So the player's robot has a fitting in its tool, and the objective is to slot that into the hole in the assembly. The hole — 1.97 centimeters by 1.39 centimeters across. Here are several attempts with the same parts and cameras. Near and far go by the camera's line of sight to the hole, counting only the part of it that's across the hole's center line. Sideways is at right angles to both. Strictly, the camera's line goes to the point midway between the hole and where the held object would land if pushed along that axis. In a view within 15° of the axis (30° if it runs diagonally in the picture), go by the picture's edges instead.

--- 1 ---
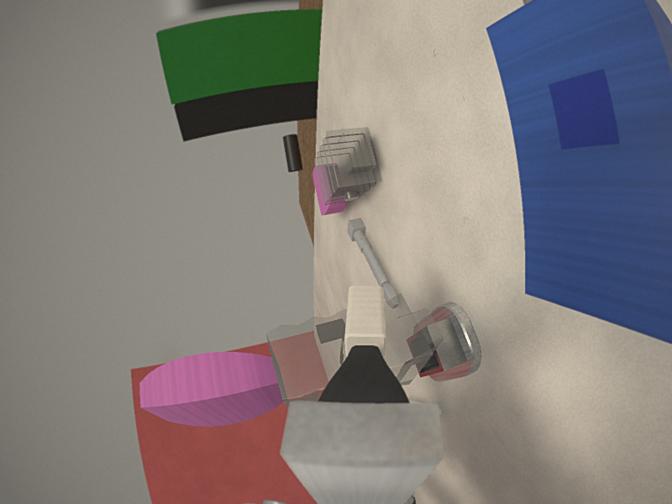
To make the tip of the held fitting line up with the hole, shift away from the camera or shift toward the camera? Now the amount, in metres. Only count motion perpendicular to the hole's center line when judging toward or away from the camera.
Away, 0.0104 m
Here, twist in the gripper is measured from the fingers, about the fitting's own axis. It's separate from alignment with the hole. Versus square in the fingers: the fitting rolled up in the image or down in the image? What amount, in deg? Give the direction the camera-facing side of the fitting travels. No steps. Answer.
Down, 15°
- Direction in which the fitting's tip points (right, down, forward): [0.94, -0.21, 0.25]

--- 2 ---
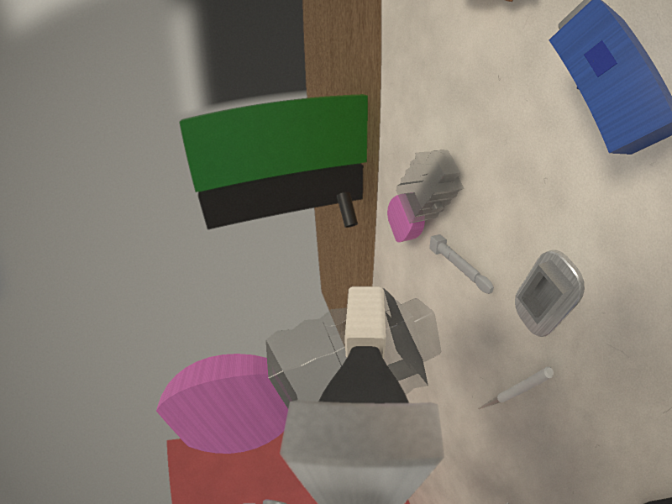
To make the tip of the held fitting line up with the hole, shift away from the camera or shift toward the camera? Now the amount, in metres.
Away, 0.0040 m
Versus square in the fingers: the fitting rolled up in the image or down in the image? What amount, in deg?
Up, 17°
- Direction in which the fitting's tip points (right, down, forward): [0.92, -0.36, 0.16]

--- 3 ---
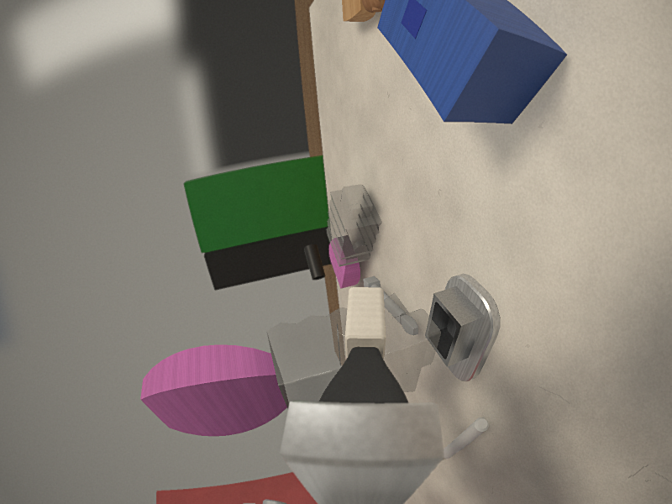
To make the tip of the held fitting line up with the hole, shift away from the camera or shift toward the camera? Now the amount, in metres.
0.0000 m
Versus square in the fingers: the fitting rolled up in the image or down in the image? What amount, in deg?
0°
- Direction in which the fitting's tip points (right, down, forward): [0.94, -0.21, 0.25]

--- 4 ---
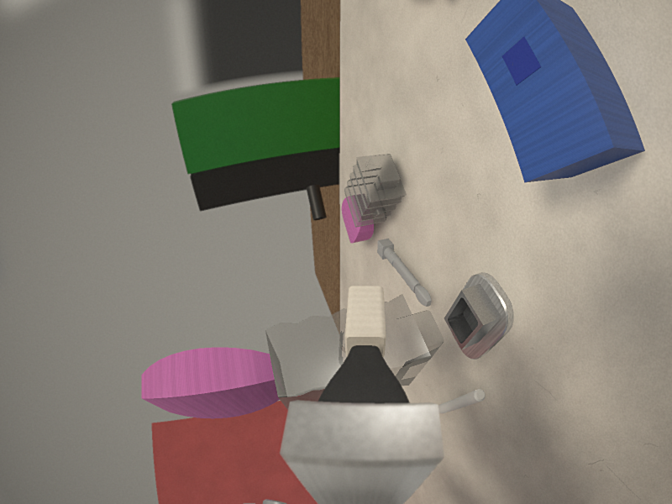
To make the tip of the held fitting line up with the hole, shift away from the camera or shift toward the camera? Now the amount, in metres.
Away, 0.0137 m
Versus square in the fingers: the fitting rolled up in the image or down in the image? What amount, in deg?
Down, 16°
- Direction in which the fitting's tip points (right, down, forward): [0.96, -0.19, 0.20]
